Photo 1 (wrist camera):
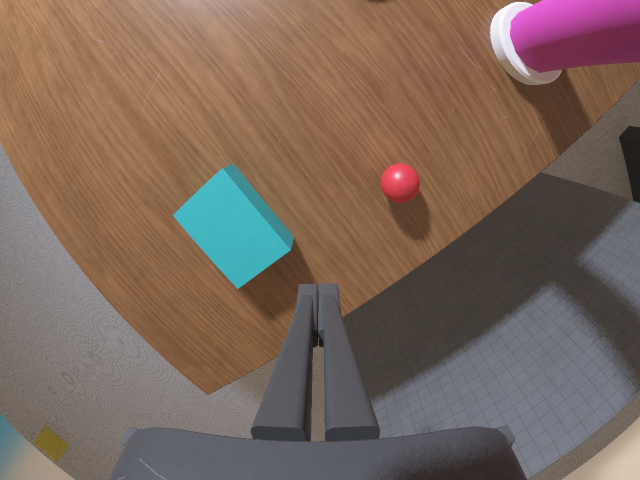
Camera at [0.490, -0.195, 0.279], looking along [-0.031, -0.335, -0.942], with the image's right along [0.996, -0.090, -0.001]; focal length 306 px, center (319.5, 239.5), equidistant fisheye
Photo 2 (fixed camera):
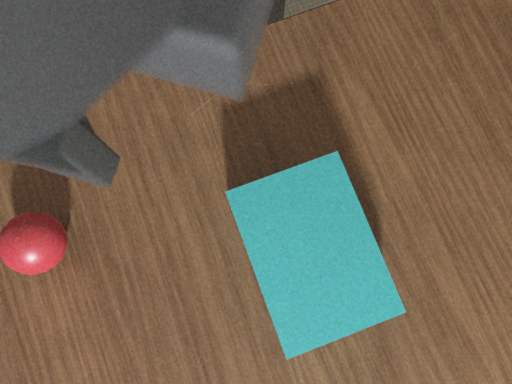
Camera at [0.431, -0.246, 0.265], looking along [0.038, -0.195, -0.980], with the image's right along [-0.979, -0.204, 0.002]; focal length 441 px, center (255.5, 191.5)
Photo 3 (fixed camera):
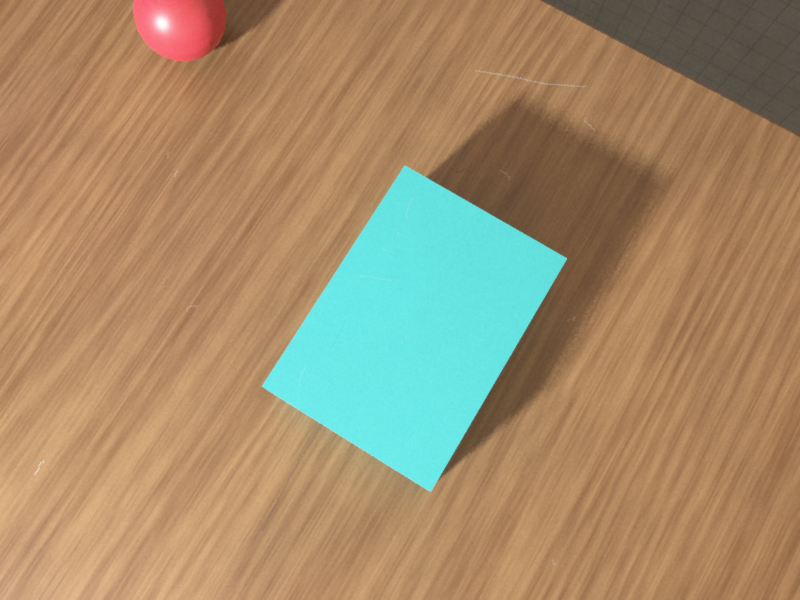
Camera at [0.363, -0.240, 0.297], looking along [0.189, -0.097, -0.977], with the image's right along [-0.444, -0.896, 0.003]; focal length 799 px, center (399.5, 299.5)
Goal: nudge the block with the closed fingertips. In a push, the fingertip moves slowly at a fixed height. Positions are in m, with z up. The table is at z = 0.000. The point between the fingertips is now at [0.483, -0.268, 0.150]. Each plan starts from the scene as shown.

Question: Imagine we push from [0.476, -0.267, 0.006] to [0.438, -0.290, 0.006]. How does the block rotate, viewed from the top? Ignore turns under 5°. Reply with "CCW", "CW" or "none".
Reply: CW

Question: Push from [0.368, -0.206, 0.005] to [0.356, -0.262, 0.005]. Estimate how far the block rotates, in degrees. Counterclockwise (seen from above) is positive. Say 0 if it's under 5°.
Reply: 27

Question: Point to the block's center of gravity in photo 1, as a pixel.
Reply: [234, 226]
